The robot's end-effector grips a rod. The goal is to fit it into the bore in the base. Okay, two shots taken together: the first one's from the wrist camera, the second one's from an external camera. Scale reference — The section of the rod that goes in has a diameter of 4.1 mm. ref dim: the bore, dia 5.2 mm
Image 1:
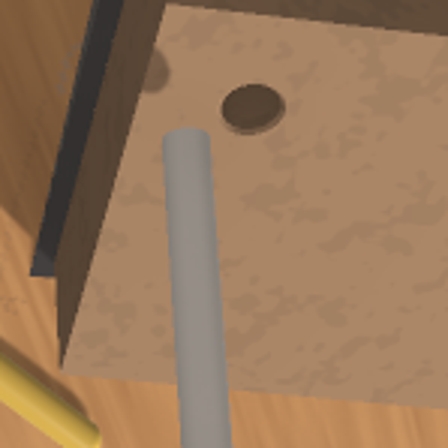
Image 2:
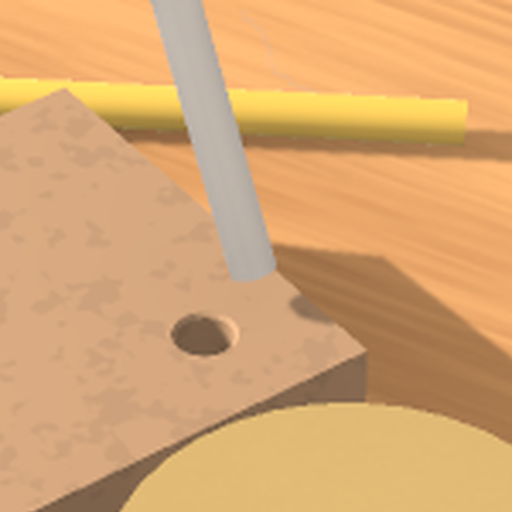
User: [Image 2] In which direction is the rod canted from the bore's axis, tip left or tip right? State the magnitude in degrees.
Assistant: right, 15°
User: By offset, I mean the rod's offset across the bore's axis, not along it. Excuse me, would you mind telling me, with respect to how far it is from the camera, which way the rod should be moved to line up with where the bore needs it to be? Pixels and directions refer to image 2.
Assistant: Nearer the camera
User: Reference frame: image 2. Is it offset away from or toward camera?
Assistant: Away
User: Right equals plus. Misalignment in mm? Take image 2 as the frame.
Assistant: 4.2 mm
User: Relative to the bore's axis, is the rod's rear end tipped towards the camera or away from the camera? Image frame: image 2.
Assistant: away
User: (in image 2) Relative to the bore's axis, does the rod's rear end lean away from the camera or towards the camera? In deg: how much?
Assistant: away, 14°
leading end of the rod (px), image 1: (185, 138)
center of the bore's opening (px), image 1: (251, 109)
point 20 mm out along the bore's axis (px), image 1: (276, 279)
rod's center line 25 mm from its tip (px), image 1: (204, 416)
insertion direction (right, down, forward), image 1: [-0.01, -0.77, 0.64]
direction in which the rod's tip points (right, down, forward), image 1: [-0.03, -0.94, 0.33]
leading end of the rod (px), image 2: (253, 270)
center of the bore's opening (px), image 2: (205, 333)
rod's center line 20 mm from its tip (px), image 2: (193, 61)
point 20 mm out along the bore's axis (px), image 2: (203, 148)
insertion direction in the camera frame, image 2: [0.09, 0.66, 0.75]
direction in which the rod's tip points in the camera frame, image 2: [0.32, 0.80, 0.51]
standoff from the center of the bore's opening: 3.5 mm
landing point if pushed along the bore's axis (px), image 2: (253, 301)
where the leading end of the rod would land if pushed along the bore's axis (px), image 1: (182, 111)
